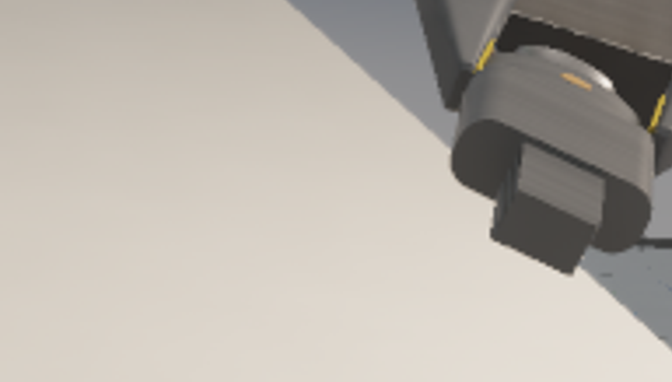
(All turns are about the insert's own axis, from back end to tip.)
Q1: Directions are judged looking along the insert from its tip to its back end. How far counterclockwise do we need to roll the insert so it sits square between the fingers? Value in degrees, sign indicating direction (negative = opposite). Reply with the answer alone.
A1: 8.5
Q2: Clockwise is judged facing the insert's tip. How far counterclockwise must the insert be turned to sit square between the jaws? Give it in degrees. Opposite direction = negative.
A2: 8.5
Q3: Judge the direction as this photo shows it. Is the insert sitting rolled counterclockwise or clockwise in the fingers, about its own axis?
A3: clockwise
